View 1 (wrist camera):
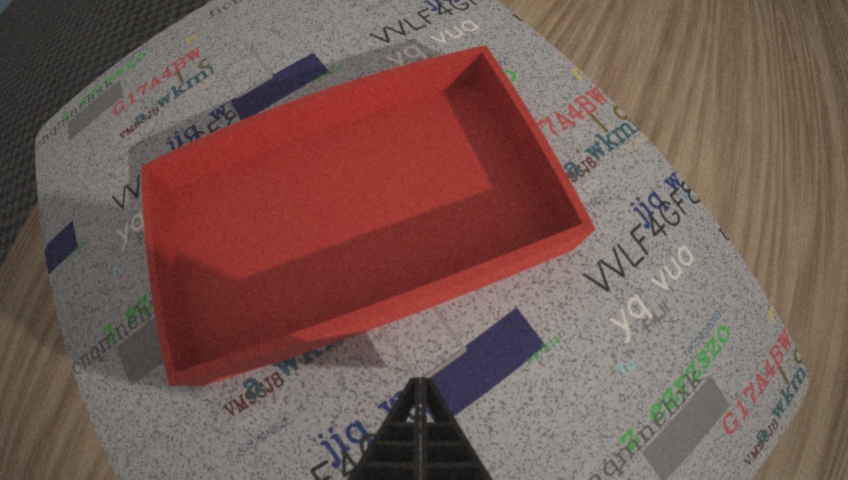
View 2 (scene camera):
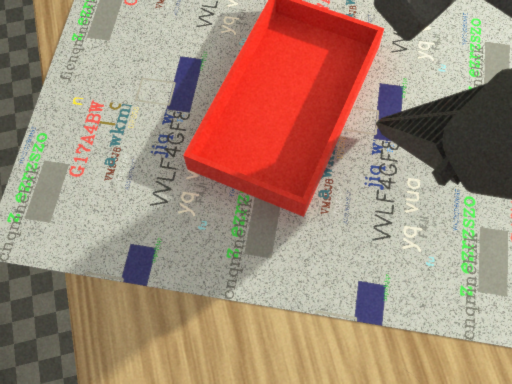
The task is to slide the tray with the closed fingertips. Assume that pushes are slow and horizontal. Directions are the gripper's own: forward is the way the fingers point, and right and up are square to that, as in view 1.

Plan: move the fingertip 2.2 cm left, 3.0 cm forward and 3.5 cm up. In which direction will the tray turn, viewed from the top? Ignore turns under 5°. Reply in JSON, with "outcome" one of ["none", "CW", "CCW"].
{"outcome": "none"}

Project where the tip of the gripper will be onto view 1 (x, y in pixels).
(359, 256)
